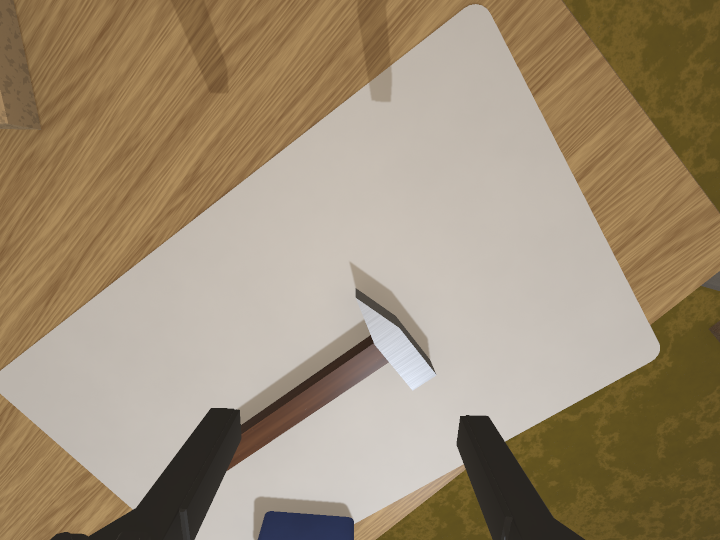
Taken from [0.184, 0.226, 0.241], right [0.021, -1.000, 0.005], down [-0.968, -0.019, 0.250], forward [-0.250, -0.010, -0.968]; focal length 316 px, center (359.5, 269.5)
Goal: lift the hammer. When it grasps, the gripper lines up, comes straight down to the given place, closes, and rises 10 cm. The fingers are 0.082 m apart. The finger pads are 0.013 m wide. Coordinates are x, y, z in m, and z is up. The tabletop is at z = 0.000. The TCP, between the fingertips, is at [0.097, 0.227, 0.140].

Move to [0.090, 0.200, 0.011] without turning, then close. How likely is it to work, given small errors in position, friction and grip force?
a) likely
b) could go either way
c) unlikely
a

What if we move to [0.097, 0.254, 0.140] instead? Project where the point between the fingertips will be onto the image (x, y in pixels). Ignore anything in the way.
[278, 426]

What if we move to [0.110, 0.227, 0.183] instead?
[346, 510]

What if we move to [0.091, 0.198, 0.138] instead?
[425, 435]

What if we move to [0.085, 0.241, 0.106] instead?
[323, 396]

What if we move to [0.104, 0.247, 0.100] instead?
[311, 355]

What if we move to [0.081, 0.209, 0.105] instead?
[388, 402]
